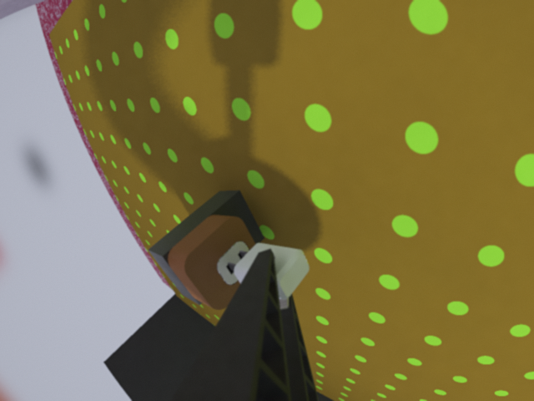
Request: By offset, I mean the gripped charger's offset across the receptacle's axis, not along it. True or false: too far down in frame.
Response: False
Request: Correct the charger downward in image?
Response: Yes
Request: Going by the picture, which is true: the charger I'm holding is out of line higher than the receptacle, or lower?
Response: higher
